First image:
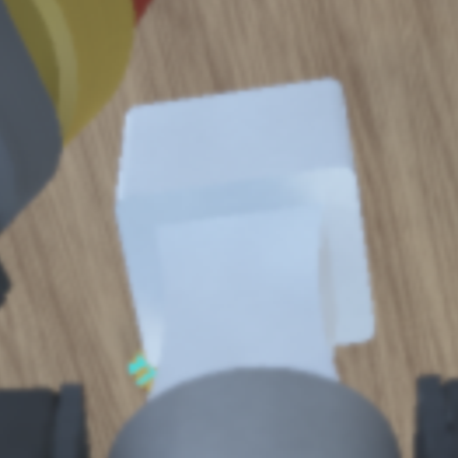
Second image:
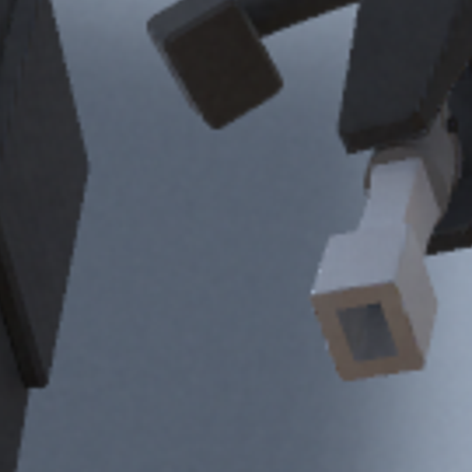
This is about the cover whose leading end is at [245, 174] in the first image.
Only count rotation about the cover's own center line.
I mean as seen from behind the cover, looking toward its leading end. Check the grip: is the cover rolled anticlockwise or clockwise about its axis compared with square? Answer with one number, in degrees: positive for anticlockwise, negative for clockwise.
7.2

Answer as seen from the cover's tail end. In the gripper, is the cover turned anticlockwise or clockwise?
Anticlockwise
